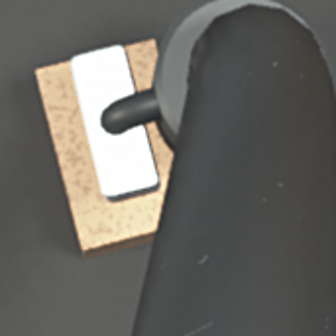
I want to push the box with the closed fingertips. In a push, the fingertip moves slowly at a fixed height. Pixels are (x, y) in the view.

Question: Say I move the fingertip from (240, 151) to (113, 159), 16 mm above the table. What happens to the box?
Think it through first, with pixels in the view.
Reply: In the view, it goes mostly left.
The center of mass is at (117, 154). Projected to the push's height, it's at (117, 160).
The push's line passes through the center of mass.
Pushing left, through the center of mass, slides it with almost no turn.
Answer: It slides along with almost no turn.
